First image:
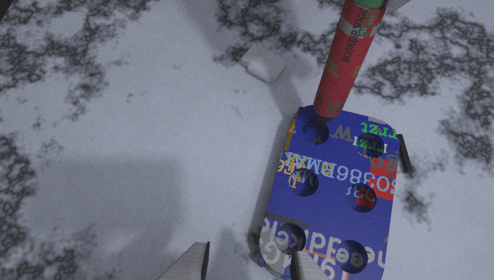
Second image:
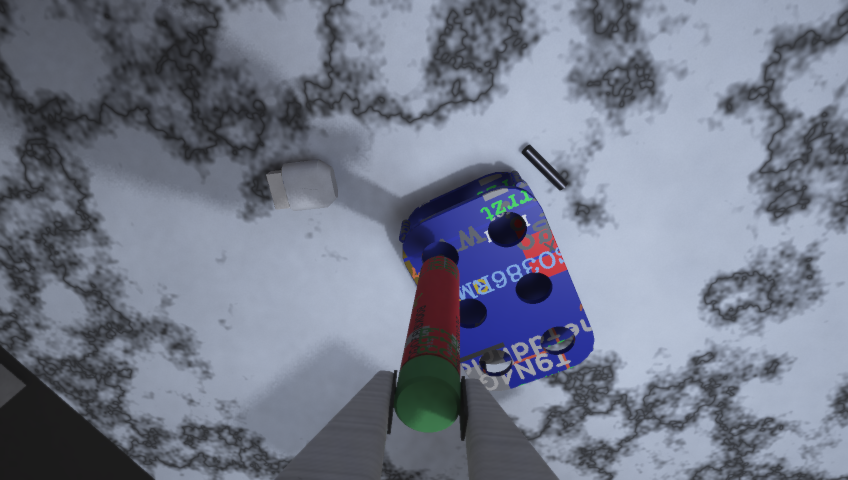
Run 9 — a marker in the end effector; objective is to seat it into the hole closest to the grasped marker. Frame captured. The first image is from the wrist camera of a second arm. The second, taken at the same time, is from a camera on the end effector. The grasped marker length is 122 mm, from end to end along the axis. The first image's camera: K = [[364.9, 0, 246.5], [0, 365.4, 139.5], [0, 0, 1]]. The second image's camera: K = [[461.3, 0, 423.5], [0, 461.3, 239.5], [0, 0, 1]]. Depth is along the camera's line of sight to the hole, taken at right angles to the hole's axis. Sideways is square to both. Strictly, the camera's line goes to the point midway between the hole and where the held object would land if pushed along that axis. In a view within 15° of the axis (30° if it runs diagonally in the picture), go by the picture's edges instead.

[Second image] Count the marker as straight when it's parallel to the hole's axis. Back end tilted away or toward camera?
toward
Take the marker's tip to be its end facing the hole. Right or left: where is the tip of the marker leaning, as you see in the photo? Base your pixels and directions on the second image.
right
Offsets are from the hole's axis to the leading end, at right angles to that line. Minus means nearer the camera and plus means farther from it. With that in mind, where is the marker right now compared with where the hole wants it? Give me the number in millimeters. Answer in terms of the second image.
-2.9 mm
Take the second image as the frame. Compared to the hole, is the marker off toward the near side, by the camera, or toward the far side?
Toward the near side, 2.9 mm.
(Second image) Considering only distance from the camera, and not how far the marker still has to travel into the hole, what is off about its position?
It is too close to the camera
